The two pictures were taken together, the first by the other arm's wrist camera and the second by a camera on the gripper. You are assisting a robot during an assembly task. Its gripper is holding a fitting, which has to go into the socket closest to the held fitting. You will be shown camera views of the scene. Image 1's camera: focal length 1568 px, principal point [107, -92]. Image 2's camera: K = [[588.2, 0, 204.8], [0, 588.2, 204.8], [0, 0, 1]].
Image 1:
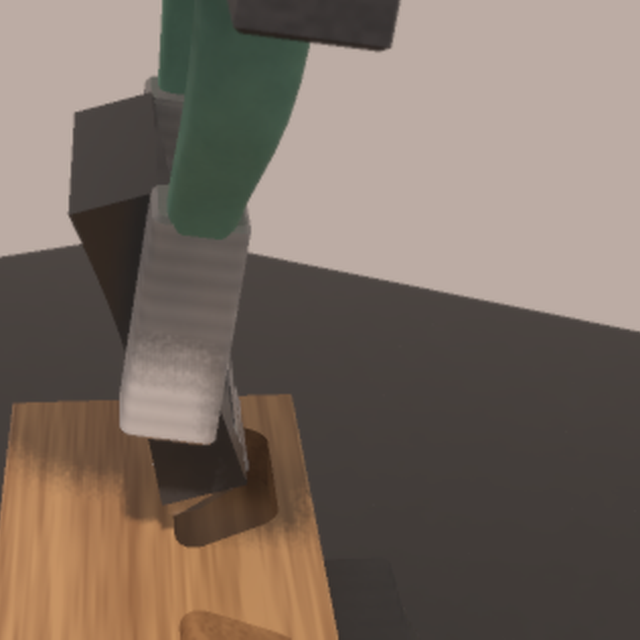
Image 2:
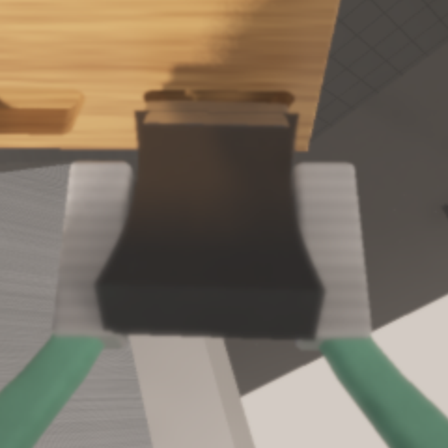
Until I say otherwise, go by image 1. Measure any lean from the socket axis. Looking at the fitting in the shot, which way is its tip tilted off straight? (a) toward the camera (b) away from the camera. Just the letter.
b
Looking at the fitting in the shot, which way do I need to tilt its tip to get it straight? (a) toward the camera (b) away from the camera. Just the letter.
a
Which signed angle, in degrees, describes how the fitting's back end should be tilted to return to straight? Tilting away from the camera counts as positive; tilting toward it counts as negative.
+2°
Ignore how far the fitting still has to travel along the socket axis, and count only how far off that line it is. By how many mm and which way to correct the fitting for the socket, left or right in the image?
0.9 mm right
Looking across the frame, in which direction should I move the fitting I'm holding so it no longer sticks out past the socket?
To the right.
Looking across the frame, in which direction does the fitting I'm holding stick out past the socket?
To the left.
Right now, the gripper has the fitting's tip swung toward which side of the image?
Right
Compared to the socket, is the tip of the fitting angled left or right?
Right.
